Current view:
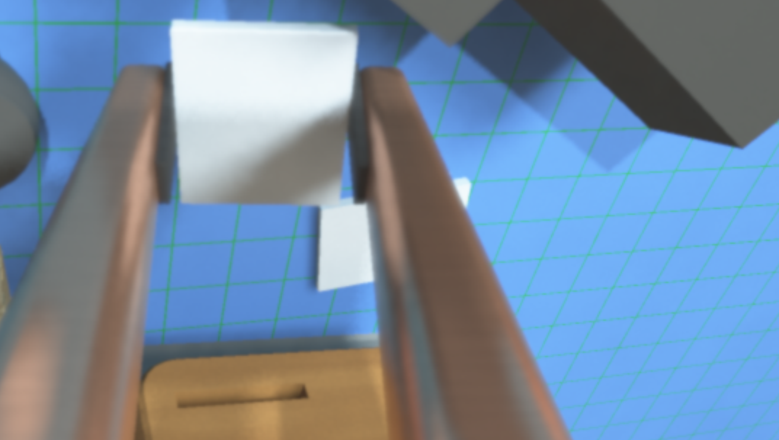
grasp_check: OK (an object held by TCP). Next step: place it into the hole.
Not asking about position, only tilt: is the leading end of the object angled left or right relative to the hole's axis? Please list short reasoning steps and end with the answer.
Leading end at (260, 200)
30 mm back along its center line: (264, 39)
If it were straight, that would be at (305, 31)
The difference has a component of 36.6 px left
At about 7.58 px/mm, that's 36.6 / 7.58 = 4.8 mm
Its back end leans asin(4.8 / 30) = 9° that way, so its leading end points right
Final answer: Right

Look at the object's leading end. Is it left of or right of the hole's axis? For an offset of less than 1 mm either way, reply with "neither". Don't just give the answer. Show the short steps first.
Leading end at (260, 200), hole at (242, 395)
Gap along the axis ≈ 49.1 mm
Pushed straight in, it lands at (207, 400)
Its miss has a component of 32.8 px left
Scale that way ≈ 5.35 px/mm
Offset = 32.8 / 5.35 = 6.1 mm
Final answer: Left

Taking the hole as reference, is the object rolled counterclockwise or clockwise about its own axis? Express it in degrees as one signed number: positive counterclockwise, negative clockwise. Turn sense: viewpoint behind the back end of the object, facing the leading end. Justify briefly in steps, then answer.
Across its leading end, its midline runs from (181, 199) to (338, 201)
Matched to the hole, that would run from (182, 212) to (335, 189)
So it's rolled about 13° clockwise
Final answer: -13

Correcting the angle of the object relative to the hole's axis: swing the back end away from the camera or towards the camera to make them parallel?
Away

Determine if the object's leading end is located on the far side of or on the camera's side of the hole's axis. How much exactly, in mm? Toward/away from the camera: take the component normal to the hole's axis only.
Camera's side, 3.5 mm

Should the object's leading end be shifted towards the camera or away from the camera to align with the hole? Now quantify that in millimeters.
Away, 3.5 mm

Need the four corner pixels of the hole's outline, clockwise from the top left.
(174, 392), (303, 383), (309, 398), (177, 408)

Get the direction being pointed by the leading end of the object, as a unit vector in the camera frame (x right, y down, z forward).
[-0.05, 0.70, 0.72]

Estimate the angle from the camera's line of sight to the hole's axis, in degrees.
40°

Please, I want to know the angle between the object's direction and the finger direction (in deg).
90°
